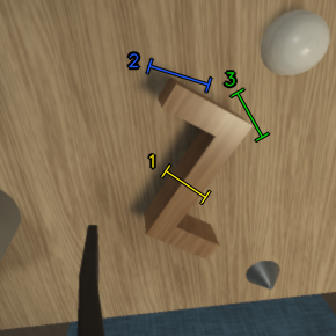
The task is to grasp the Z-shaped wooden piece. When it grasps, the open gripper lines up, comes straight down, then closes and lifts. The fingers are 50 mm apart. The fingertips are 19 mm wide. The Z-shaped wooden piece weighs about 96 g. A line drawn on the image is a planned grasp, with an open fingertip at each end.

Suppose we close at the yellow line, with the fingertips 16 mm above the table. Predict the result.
It's held firmly, and lifts cleanly.
